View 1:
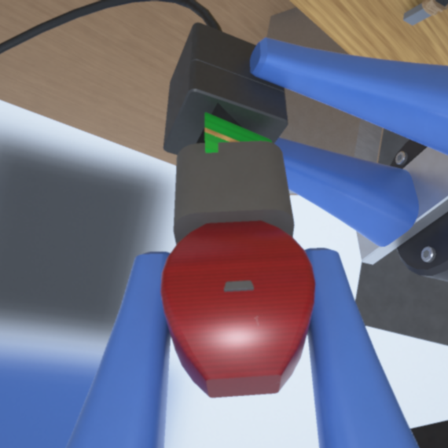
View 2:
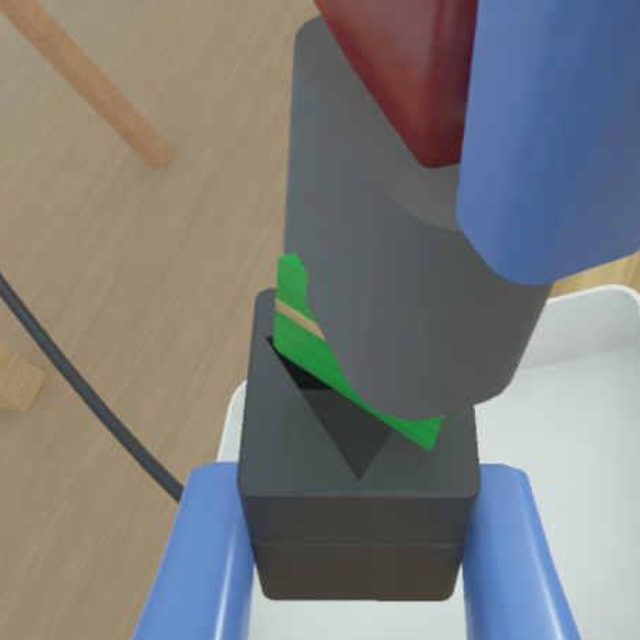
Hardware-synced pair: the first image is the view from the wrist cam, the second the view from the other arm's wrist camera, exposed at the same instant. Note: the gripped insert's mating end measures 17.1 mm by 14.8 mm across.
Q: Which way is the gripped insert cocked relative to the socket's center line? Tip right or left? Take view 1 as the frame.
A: Left

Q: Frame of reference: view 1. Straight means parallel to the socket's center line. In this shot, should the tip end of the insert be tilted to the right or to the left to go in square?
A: It should be tilted to the right.

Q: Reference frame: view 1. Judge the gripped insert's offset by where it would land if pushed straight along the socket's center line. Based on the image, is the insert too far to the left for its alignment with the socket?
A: No

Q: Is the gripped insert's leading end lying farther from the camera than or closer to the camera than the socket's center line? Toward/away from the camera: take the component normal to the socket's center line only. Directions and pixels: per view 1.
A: Closer

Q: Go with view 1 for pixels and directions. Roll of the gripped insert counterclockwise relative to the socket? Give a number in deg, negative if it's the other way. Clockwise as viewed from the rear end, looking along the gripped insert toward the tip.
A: 25

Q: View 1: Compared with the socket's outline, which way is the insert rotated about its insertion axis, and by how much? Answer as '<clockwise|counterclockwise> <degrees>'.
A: counterclockwise 25

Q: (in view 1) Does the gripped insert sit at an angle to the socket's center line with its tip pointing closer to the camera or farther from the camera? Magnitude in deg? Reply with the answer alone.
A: 6° farther

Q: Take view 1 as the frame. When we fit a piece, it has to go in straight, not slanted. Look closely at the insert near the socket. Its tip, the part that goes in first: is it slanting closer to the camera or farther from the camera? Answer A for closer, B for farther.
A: B
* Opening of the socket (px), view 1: (224, 137)
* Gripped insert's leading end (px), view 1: (228, 140)
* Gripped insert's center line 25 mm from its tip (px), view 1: (233, 225)
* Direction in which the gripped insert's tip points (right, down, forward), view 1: [-0.07, -0.78, 0.63]
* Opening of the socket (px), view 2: (359, 381)
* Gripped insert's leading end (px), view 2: (381, 367)
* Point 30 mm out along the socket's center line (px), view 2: (362, 98)
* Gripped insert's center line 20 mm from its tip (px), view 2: (419, 195)
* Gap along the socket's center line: 3 mm
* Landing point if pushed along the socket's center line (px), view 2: (380, 384)
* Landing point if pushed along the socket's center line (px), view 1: (228, 132)
